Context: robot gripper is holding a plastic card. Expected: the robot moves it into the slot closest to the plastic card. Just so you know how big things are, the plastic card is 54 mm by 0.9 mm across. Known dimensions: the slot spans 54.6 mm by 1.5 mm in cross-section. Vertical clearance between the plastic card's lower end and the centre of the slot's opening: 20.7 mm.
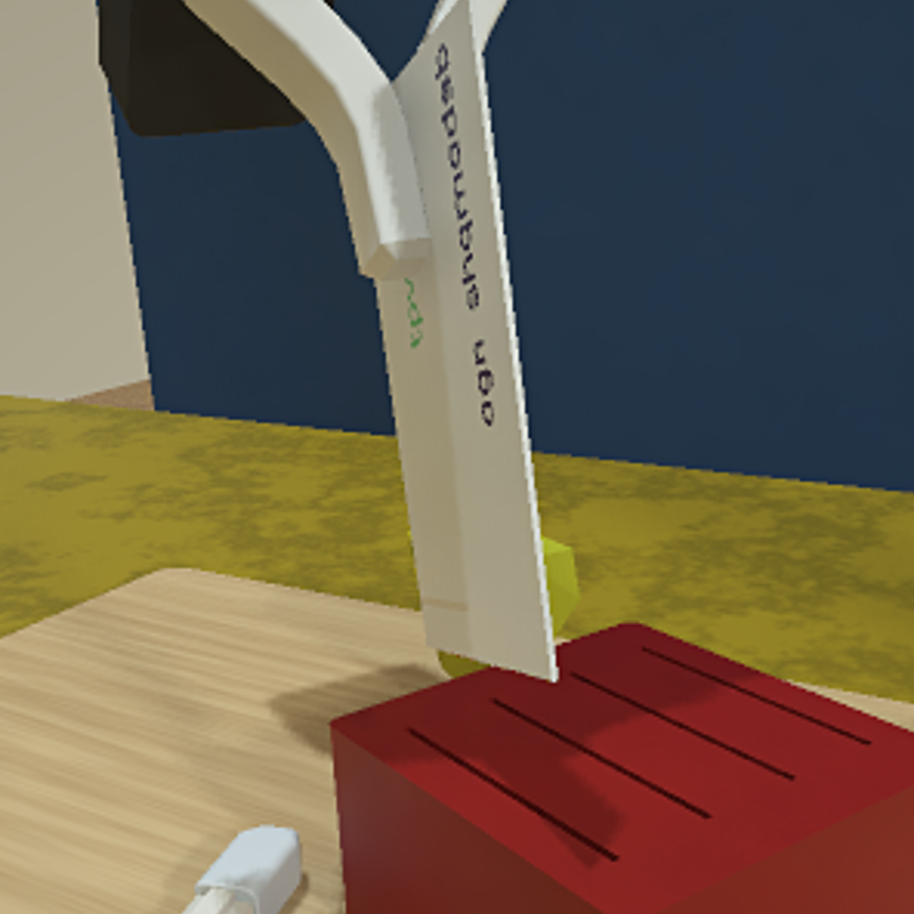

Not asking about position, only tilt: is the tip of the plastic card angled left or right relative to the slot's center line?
Right
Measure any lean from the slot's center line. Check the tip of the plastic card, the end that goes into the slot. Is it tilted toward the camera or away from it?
Toward the camera
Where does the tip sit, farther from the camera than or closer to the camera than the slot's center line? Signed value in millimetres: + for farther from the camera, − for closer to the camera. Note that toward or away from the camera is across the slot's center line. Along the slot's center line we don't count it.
3.2
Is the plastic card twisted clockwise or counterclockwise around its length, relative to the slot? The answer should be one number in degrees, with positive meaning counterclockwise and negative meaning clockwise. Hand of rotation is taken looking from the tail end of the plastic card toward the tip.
-15
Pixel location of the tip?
(483, 661)
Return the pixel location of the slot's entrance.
(500, 787)
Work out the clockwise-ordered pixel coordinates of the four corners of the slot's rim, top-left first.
(405, 730), (412, 728), (617, 856), (609, 859)
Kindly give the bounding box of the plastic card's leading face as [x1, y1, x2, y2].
[429, 647, 554, 681]
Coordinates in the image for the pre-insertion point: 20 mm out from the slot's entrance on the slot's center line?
(498, 673)
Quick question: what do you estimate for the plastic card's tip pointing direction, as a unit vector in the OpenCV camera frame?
[0.14, 0.97, 0.19]
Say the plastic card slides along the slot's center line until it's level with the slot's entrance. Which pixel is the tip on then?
(486, 777)
